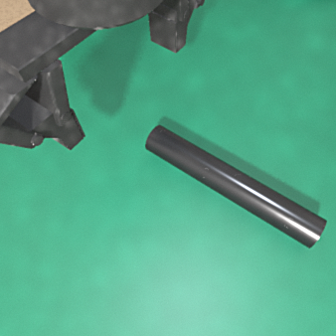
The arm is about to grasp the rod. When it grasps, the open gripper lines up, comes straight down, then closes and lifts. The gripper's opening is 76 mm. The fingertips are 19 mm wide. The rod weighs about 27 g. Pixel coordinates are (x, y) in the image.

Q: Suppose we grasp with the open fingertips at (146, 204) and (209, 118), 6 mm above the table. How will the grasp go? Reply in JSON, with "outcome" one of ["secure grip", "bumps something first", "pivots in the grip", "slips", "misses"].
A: {"outcome": "secure grip"}
